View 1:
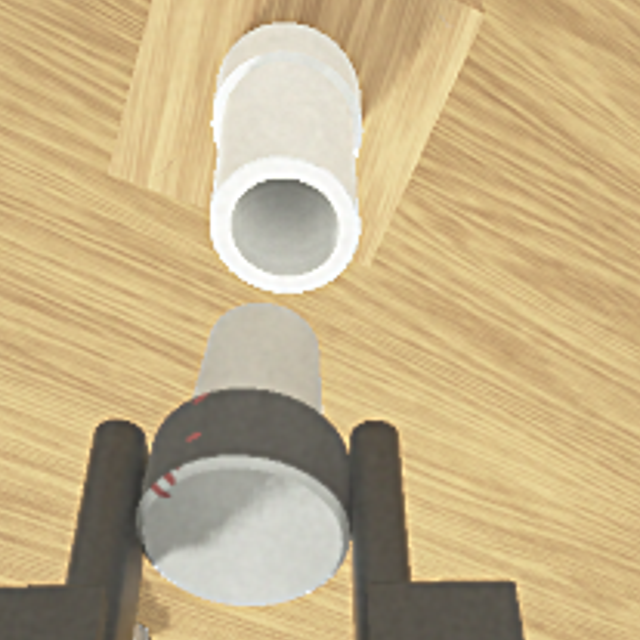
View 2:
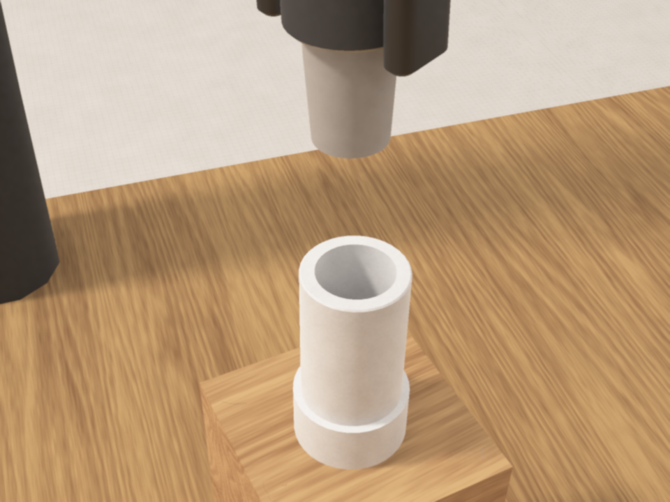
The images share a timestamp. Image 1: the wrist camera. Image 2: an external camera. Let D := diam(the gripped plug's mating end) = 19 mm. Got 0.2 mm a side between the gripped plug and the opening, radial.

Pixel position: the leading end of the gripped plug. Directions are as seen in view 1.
(264, 349)

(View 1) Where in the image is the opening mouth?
(285, 229)

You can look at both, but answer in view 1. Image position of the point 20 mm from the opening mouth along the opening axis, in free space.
(283, 290)

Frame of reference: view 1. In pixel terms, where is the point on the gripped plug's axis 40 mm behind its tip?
(244, 537)

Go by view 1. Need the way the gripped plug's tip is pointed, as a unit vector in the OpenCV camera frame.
[-0.04, -0.71, 0.70]

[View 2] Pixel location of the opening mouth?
(355, 271)

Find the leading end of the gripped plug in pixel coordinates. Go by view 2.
(350, 136)

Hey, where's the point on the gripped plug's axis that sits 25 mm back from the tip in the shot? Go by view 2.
(350, 26)

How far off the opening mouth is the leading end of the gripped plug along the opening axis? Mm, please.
36.6 mm

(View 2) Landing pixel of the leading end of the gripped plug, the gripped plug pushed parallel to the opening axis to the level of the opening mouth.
(347, 265)

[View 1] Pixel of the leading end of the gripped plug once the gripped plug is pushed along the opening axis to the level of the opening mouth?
(270, 228)

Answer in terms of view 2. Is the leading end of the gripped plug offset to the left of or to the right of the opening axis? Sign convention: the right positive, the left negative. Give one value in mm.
-2.0
